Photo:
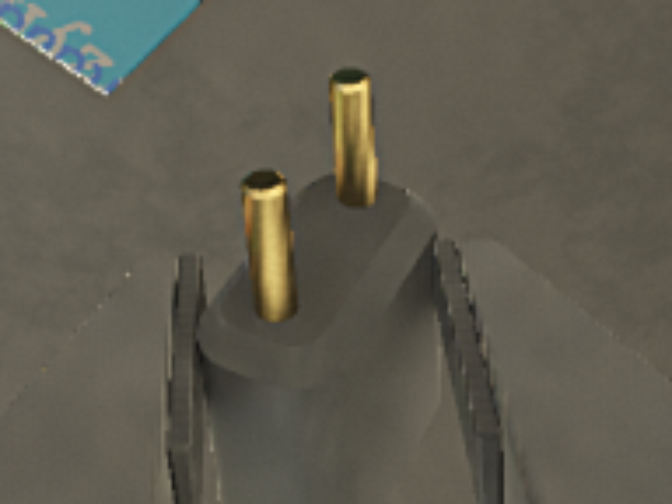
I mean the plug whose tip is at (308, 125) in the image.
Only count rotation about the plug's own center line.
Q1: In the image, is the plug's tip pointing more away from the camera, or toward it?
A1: Toward
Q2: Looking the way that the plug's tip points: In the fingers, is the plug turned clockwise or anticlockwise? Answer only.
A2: Anticlockwise
